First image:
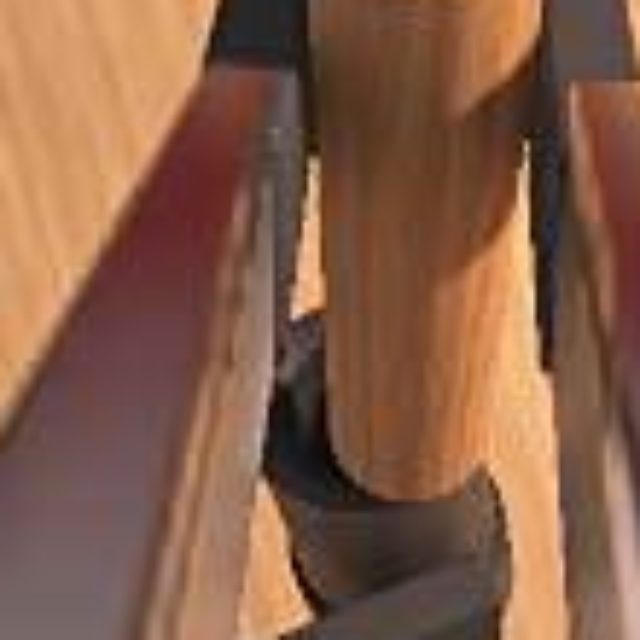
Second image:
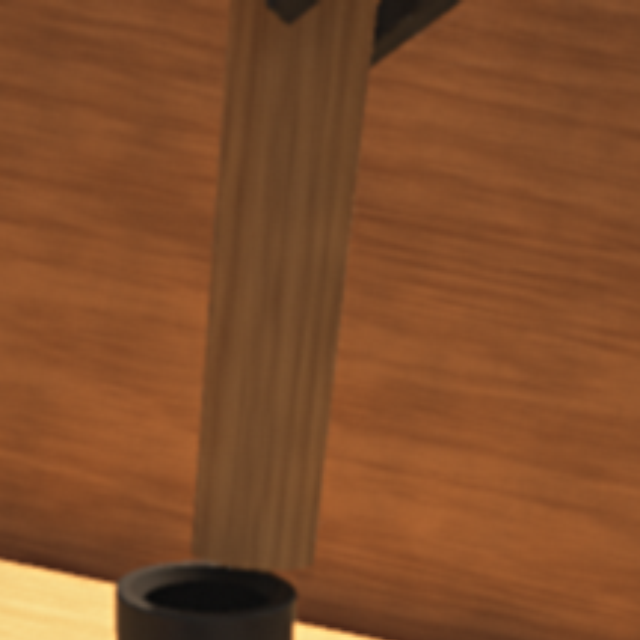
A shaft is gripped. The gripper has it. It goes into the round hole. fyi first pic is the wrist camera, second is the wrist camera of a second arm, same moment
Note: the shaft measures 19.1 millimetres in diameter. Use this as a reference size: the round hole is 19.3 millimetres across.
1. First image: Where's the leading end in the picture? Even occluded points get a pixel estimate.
(410, 423)
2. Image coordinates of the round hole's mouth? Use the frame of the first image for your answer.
(358, 399)
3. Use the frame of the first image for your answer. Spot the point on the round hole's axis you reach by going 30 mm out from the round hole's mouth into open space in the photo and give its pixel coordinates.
(325, 288)
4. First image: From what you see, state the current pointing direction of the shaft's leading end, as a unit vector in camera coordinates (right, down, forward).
[-0.04, 0.57, 0.82]
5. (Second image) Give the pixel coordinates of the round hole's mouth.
(205, 587)
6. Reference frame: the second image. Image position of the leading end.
(252, 556)
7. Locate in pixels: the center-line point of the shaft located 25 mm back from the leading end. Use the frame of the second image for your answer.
(267, 385)
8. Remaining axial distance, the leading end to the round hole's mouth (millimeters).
3.7 mm
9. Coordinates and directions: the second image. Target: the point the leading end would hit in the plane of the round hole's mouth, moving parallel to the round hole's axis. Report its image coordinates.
(251, 579)
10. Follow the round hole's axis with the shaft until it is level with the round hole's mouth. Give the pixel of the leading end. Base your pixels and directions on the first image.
(413, 435)
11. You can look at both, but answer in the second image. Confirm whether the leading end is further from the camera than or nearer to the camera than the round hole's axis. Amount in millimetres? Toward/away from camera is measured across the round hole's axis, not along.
4.5 mm further
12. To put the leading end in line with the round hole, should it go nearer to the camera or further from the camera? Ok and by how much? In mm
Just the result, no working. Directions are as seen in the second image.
4.5 mm nearer
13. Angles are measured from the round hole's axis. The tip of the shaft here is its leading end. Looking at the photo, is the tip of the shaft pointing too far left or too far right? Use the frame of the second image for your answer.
It's pointing too far left.
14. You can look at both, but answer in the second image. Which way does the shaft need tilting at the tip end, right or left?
Right
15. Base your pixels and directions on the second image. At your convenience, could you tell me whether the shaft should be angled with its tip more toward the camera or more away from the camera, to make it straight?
Away
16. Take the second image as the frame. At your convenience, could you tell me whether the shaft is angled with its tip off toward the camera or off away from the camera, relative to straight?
Toward
